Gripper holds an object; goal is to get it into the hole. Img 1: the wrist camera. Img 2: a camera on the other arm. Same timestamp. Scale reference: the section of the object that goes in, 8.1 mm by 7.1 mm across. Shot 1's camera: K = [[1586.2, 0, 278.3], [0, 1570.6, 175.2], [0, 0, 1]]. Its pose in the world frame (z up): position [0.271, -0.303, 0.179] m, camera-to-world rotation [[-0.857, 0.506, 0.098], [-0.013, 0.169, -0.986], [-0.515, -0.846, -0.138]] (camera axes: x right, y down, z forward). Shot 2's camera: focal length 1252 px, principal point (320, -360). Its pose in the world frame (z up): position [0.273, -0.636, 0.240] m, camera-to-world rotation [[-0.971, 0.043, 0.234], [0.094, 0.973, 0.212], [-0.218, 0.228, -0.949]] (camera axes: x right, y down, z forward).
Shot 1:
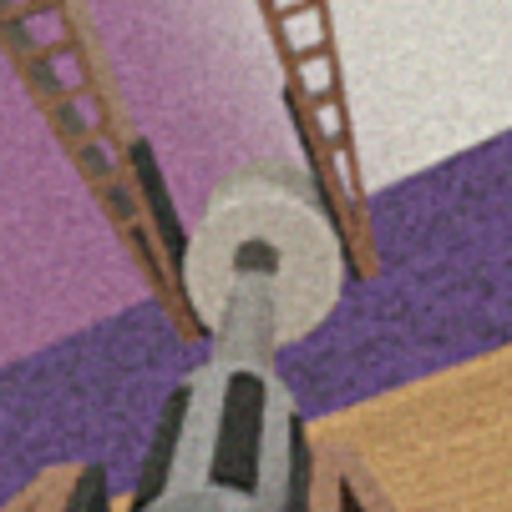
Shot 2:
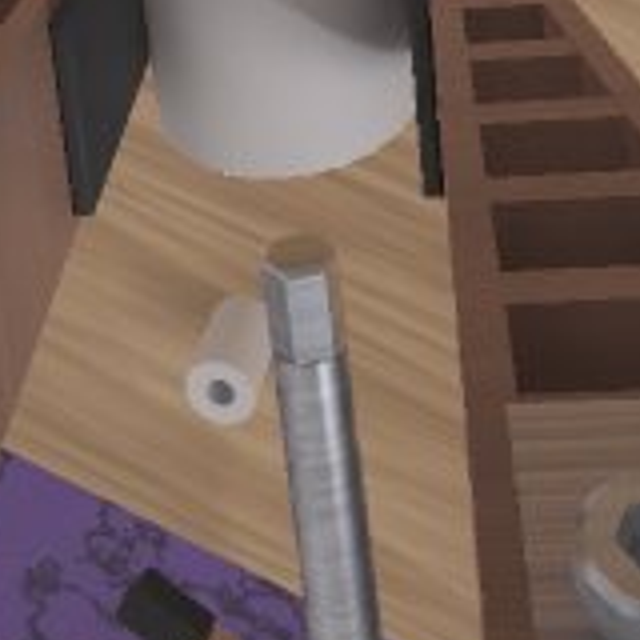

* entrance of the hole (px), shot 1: (255, 261)
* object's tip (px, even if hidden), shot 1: (253, 293)
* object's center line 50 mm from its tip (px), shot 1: (241, 367)
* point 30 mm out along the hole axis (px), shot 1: (248, 301)
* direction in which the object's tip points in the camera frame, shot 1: [0.02, -0.11, 0.99]
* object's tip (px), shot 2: (298, 252)
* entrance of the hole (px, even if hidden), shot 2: (283, 113)
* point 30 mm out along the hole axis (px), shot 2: (310, 371)
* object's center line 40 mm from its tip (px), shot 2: (338, 582)
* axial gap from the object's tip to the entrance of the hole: 17.1 mm
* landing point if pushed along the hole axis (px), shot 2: (282, 104)
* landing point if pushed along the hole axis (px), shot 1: (257, 270)
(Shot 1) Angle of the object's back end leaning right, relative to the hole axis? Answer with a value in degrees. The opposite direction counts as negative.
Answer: 0.5
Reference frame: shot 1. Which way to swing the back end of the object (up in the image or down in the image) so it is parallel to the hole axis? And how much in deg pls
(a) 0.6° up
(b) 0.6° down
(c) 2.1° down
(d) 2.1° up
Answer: c
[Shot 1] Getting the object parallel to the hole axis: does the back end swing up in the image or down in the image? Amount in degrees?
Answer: down, 2.1°
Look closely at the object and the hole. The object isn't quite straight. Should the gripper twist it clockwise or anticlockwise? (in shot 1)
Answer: anticlockwise
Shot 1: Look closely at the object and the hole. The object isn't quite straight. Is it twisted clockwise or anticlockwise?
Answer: clockwise
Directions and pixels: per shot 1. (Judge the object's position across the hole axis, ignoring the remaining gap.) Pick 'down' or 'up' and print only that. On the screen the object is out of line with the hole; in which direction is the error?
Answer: down
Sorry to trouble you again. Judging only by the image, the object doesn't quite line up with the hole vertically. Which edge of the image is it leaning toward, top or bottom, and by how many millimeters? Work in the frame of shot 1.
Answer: Bottom, 1.6 mm
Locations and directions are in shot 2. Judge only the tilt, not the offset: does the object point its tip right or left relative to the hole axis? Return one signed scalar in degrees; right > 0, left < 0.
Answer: -1.0
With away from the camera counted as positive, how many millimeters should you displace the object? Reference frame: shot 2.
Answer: -1.7 mm
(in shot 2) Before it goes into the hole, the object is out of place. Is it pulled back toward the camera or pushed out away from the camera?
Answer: Pushed out
